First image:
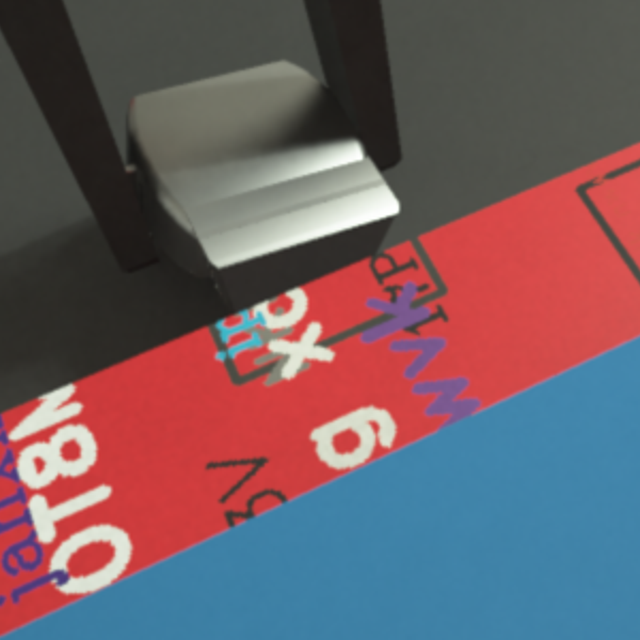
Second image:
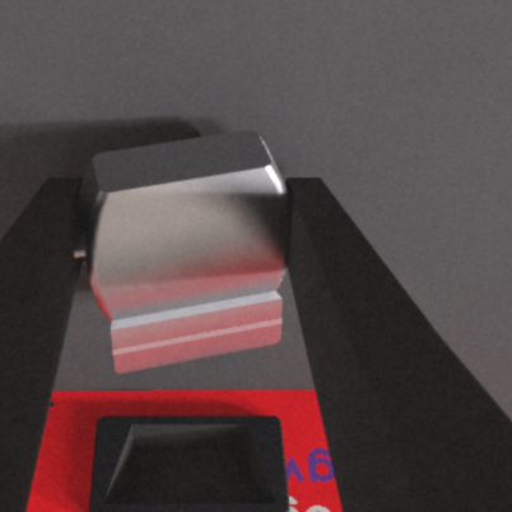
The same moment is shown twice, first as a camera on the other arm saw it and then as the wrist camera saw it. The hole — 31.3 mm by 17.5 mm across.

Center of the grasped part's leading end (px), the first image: (306, 271)
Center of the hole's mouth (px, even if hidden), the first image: (390, 424)
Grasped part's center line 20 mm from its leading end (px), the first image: (251, 173)
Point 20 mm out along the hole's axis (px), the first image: (328, 303)
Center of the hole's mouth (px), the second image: (189, 462)
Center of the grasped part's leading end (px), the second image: (189, 327)
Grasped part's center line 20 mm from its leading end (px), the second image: (185, 241)
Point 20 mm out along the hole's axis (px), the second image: (189, 391)
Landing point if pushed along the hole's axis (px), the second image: (189, 437)
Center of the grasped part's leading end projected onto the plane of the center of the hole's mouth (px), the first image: (393, 444)
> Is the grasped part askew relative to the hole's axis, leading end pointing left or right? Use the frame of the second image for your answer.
Right
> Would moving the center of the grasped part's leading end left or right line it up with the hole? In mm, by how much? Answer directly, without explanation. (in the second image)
0.1 mm left
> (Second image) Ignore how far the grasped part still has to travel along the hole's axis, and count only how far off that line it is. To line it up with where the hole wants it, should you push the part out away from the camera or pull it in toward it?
Pull in
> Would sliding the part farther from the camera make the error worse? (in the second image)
Yes
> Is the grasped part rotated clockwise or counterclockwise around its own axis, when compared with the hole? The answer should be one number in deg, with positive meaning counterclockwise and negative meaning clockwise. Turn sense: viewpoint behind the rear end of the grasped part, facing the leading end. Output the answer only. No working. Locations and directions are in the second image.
12
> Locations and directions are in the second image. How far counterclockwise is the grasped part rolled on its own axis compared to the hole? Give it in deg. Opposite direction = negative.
12
